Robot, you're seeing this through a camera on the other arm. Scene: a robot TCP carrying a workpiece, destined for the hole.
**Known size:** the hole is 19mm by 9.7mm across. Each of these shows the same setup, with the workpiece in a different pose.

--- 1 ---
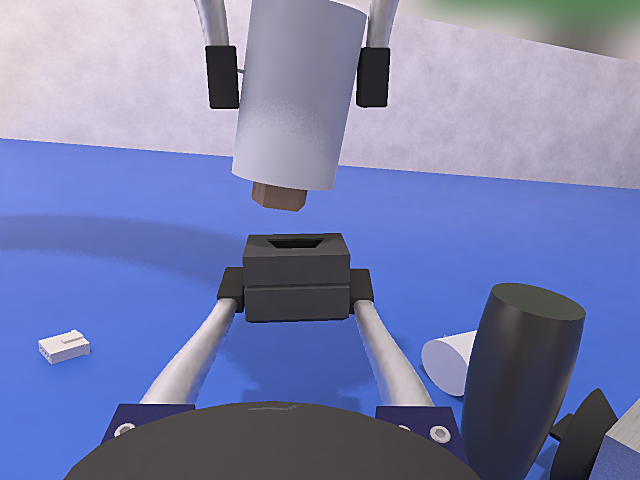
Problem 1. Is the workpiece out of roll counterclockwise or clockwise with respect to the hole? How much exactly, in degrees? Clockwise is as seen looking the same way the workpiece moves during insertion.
Counterclockwise, 5°
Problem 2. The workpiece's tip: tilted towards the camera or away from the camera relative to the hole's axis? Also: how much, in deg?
Away, 1°

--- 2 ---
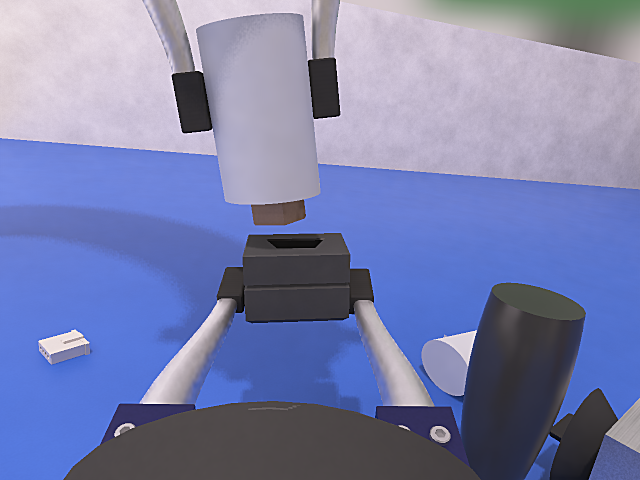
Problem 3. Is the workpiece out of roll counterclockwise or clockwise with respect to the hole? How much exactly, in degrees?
Clockwise, 27°

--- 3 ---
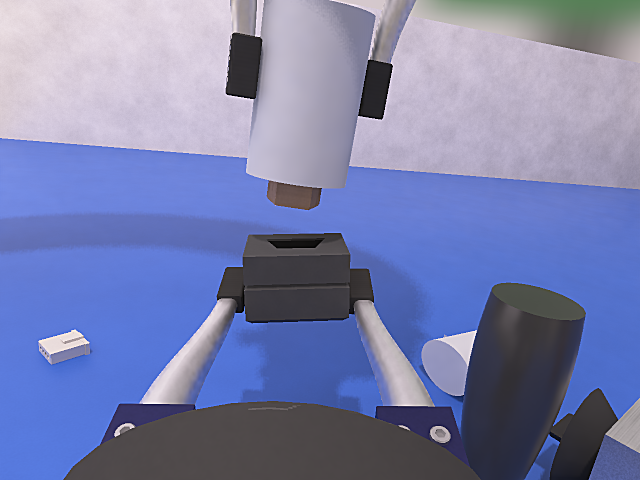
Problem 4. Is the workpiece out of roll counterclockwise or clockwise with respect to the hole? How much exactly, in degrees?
Clockwise, 3°

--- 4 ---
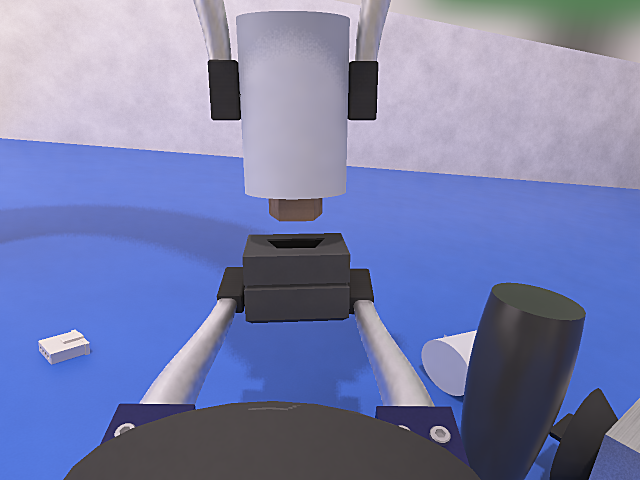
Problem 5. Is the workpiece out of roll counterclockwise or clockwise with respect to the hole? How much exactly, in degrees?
0°
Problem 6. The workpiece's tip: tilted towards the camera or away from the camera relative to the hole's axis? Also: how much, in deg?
0°

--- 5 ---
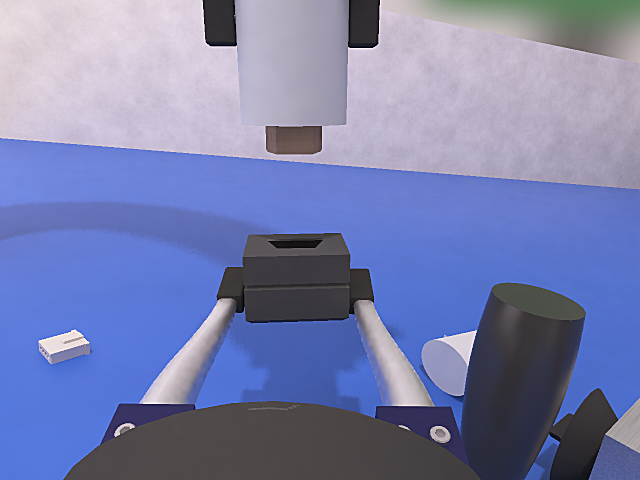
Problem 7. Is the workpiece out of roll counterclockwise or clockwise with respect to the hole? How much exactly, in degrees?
0°
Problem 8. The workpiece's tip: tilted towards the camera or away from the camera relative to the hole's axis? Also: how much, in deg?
0°

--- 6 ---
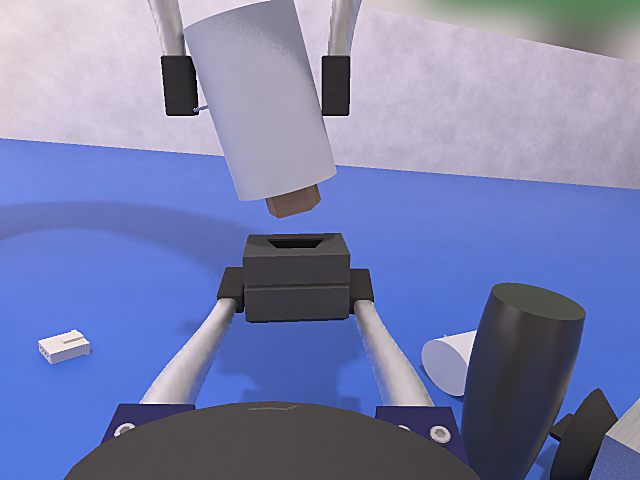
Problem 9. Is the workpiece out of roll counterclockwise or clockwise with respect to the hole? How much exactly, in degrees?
Clockwise, 3°
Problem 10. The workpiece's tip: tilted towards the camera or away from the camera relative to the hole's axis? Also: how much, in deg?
Away, 1°

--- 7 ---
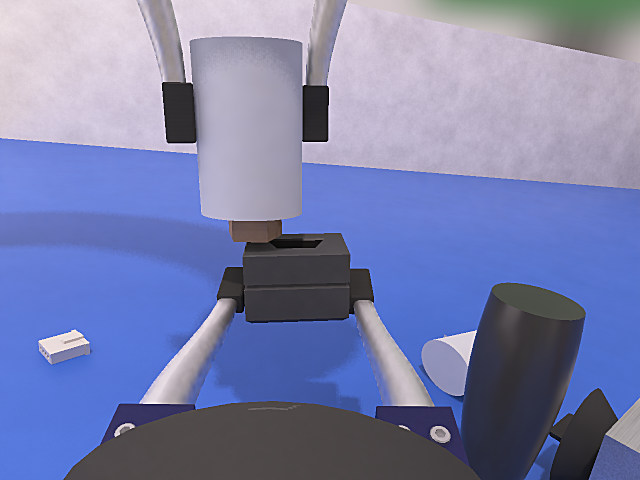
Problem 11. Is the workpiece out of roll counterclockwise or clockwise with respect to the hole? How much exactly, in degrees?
Clockwise, 8°
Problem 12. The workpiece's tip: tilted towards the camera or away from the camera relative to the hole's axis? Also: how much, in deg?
Towards, 1°

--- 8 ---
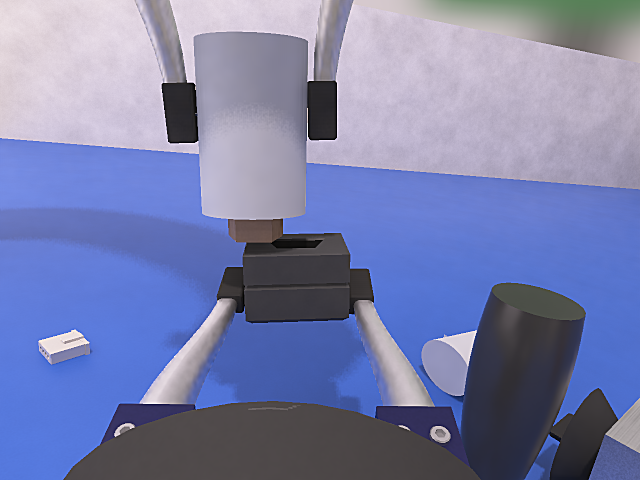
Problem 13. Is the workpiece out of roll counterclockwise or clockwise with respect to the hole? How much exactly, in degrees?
Clockwise, 1°
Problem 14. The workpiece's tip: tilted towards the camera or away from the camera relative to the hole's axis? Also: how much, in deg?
Towards, 3°
